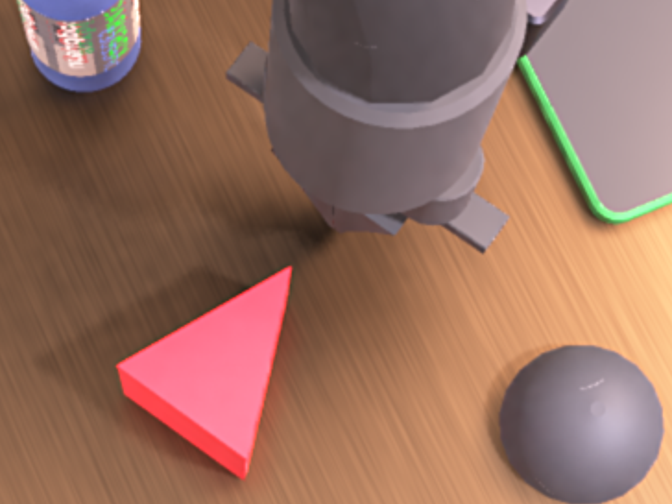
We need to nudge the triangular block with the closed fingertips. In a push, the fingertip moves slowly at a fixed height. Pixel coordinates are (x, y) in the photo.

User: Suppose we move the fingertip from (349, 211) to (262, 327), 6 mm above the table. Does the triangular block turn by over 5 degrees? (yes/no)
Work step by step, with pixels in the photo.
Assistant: In the photo, it goes mostly down.
The center of mass is at (218, 377). Projected to the push's height, it's at (218, 387).
The push's line passes through the center of mass.
Pushing down, through the center of mass, slides it with almost no turn.
Answer: no
